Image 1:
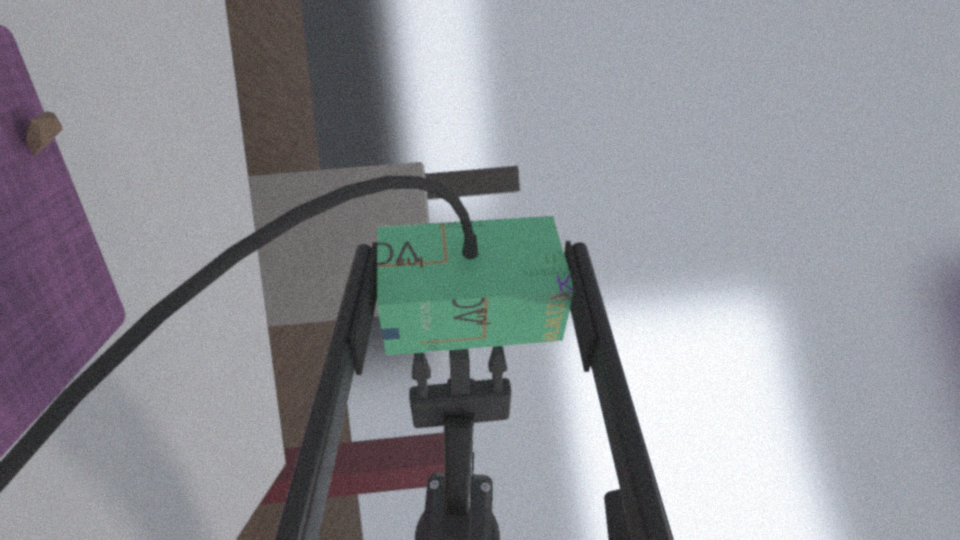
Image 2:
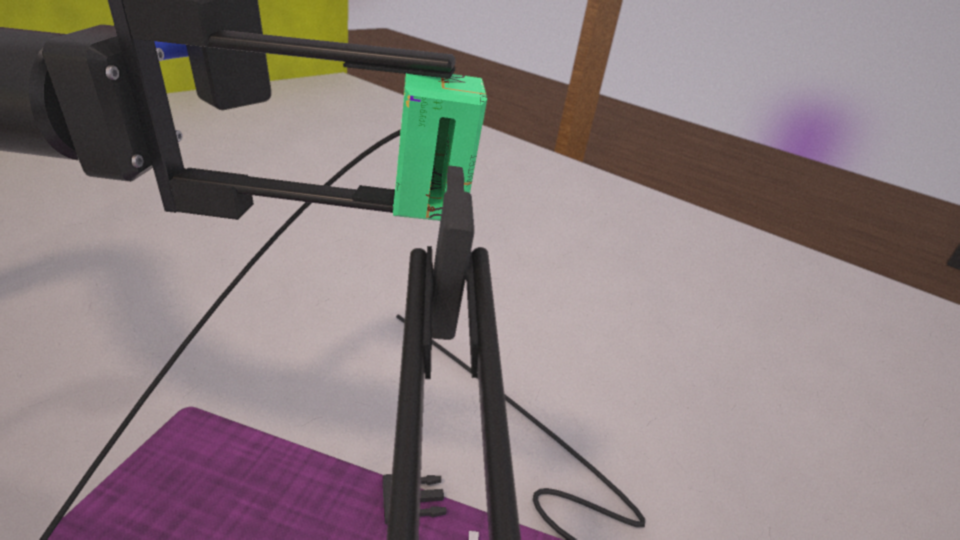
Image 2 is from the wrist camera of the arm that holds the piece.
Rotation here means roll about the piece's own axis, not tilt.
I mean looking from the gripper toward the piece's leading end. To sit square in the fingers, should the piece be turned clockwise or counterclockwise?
Counterclockwise
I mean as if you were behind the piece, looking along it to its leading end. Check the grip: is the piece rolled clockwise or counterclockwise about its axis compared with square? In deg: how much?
9 degrees clockwise
